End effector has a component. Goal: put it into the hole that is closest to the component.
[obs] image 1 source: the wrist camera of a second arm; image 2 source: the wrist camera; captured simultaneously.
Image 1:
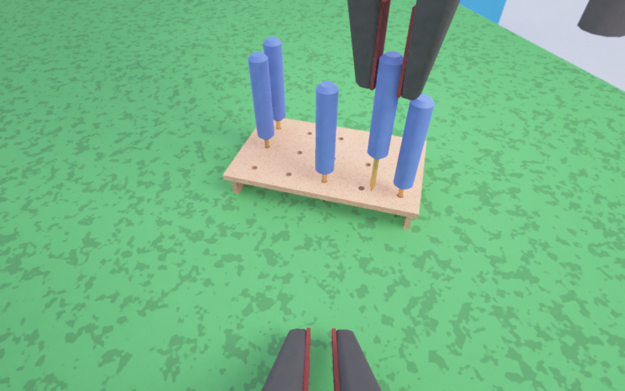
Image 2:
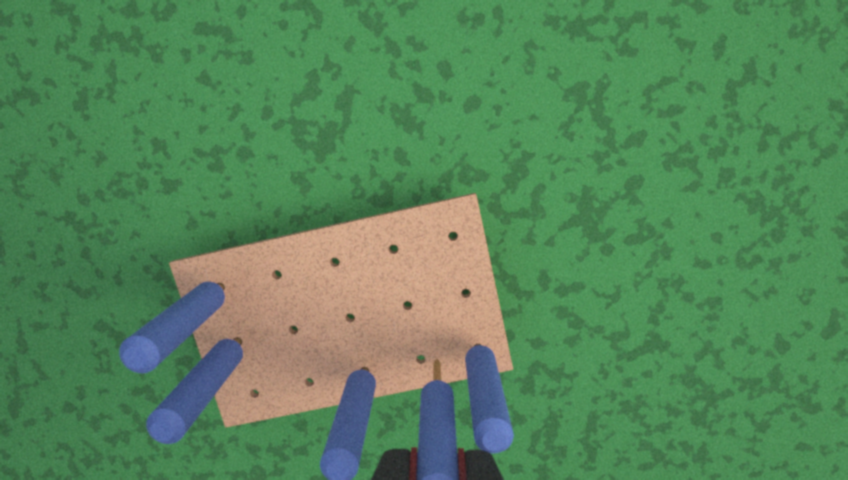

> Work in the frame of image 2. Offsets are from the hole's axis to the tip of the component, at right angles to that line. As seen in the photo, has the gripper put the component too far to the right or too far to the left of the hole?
It has put it too far to the right.
